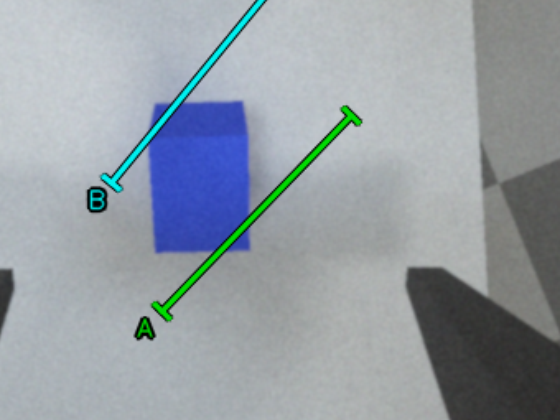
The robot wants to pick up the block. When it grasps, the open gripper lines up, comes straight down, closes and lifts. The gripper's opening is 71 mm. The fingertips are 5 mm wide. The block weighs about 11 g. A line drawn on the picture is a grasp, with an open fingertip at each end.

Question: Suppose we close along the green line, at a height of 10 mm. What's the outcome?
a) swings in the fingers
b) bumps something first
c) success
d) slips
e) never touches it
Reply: d
